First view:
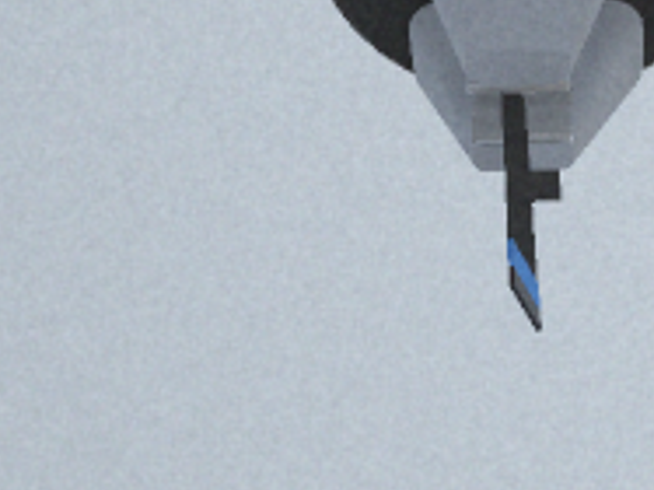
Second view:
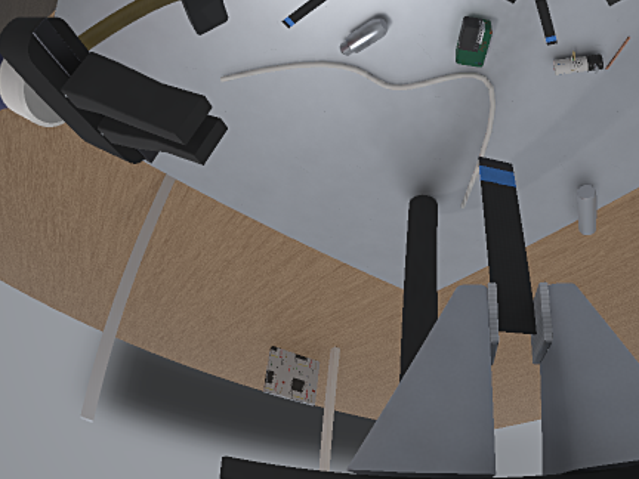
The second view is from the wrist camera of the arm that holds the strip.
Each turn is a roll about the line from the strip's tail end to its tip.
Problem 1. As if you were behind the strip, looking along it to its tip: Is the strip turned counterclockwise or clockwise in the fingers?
clockwise
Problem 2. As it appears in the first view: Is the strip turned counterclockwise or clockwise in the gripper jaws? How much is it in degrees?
counterclockwise, 19°
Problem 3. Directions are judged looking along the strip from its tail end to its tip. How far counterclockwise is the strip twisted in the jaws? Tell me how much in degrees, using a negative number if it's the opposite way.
-19
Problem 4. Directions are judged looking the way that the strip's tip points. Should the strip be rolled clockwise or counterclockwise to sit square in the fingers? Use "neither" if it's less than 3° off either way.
counterclockwise
